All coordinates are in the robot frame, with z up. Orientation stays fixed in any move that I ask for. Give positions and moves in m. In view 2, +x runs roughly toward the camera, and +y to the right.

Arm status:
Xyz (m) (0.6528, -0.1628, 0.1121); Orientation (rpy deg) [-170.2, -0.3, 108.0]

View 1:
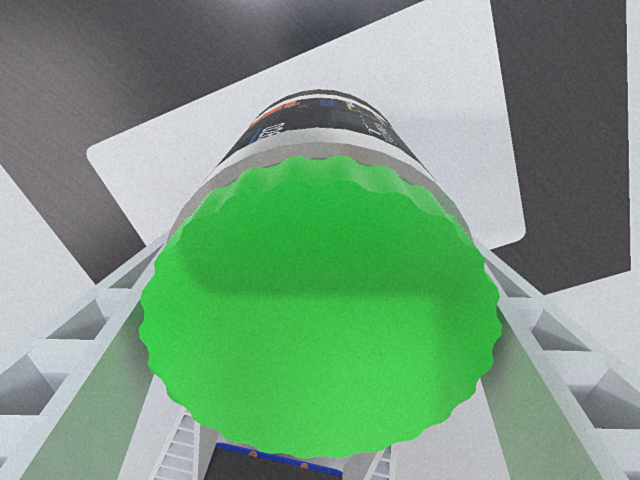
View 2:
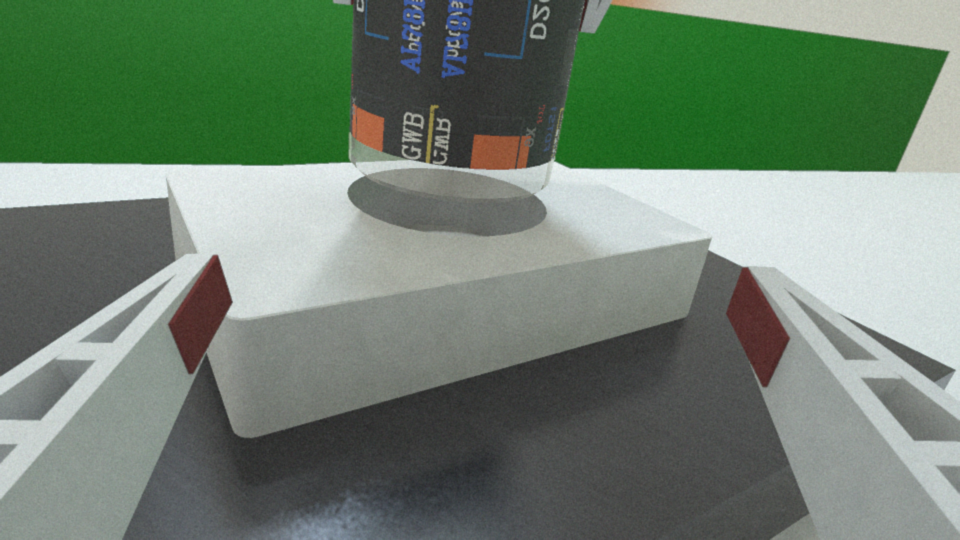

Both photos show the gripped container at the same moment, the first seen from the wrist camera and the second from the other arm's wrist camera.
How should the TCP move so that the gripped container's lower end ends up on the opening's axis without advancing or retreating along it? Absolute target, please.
(0.6529, -0.1626, 0.1121)

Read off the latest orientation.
[-170.2, -0.3, 108.0]
